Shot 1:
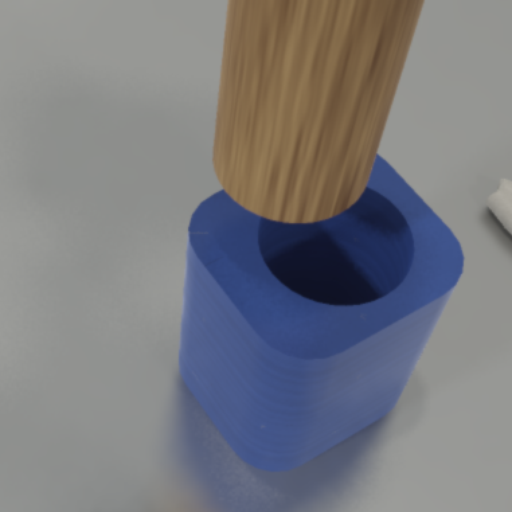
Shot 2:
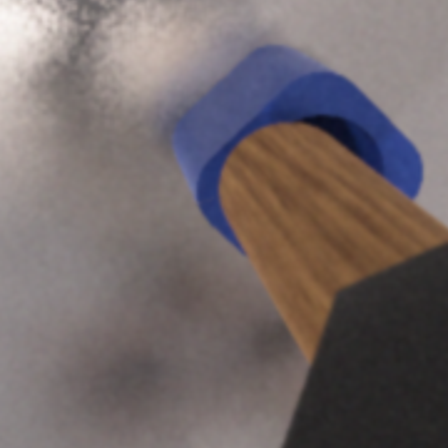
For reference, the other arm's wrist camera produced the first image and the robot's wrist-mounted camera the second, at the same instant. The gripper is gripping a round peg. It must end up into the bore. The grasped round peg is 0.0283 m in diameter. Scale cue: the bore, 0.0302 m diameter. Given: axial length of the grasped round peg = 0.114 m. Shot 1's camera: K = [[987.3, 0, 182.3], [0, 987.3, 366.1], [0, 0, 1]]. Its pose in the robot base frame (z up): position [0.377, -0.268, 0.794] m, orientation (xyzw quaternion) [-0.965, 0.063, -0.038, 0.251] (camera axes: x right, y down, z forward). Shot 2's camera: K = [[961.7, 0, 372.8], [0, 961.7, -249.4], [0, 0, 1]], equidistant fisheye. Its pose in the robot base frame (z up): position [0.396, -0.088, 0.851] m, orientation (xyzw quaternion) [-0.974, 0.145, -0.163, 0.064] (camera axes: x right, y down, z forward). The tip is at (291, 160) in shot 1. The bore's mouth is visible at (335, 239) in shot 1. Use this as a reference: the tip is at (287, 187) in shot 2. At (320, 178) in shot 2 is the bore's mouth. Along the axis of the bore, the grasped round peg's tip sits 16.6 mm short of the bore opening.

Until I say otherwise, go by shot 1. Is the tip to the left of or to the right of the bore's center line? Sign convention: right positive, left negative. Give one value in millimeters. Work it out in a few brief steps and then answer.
Tip at (291, 160), bore at (335, 239)
Gap along the axis ≈ 16.6 mm
Pushed straight in, it lands at (279, 217)
Its miss has a component of 60.1 px left
Scale that way ≈ 5.2 px/mm
Offset = 60.1 / 5.2 = 11.6 mm
Answer: -11.6
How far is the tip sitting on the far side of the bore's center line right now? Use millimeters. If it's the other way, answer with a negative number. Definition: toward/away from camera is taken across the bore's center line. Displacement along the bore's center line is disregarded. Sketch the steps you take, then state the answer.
Shot 1: tip at (291, 160), bore at (335, 239)
Shot 2: tip at (287, 187), bore at (320, 178)
Let g be the gap along the axis, d the offset away from shot 1's camera, and s the offset to the right in shot 1
s ≈ -11.5 mm
In shot 1 it looks 11.5 mm out along the axis: 0.62 g + 0.79 d + 0.04 s = 11.5
In shot 2 it looks -3.4 mm out along the axis: 0.35 g - 0.64 d + 0.68 s = -3.4
Solving: g = 16.6 mm, d = 2.1 mm
Answer: +2.1
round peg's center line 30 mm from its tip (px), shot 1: (318, 28)
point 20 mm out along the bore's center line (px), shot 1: (356, 170)
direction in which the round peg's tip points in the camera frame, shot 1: [-0.04, 0.49, 0.87]
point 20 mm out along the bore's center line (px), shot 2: (345, 202)
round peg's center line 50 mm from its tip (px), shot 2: (356, 267)
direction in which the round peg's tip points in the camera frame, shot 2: [-0.30, 0.17, 0.94]
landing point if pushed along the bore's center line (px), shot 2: (271, 168)
